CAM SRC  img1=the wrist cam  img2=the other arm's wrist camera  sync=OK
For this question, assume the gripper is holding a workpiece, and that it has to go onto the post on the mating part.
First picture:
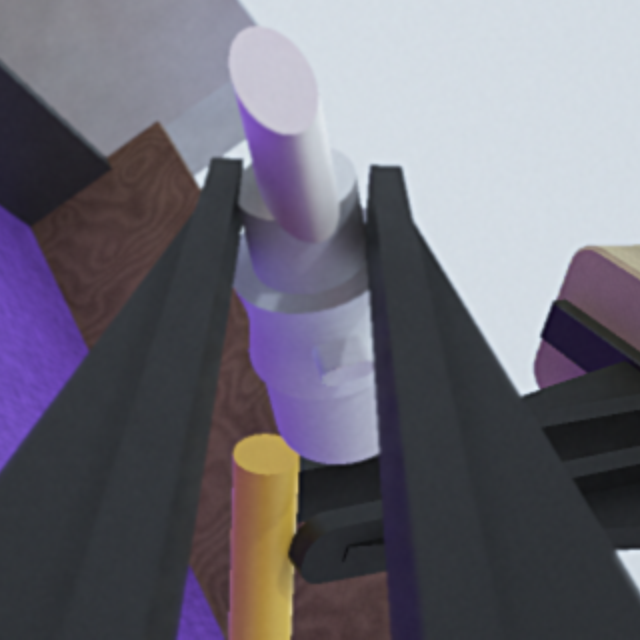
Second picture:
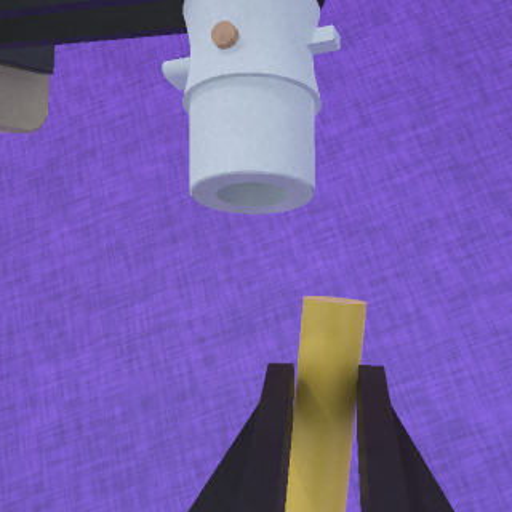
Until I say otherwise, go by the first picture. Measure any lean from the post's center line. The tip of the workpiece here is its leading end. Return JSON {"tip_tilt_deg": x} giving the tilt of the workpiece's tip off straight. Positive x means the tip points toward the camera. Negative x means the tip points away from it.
{"tip_tilt_deg": -15}
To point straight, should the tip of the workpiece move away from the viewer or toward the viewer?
toward
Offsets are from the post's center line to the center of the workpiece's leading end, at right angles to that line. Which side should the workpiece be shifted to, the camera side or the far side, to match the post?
The far side, 9.6 mm.
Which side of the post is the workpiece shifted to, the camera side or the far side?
The camera side, 9.6 mm.
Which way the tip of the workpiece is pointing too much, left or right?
It points too much to the right.
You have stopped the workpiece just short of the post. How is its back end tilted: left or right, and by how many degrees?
Left, 11°
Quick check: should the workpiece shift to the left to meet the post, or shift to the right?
It should shift to the left.
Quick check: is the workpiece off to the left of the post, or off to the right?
It's off to the right.
